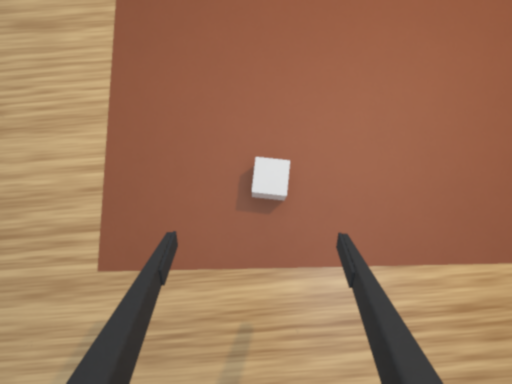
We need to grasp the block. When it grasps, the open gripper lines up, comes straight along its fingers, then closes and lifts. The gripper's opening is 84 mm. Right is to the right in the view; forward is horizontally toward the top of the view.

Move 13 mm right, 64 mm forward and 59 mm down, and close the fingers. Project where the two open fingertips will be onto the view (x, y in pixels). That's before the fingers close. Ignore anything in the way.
(217, 154) and (331, 155)

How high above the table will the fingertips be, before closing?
23 mm

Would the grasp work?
No

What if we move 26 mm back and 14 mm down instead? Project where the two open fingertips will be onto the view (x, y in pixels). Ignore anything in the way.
(181, 286) and (333, 288)

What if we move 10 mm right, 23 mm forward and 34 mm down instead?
(206, 204) and (338, 205)

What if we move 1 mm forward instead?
(177, 236) and (336, 238)

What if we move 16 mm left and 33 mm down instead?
(163, 240) and (298, 242)
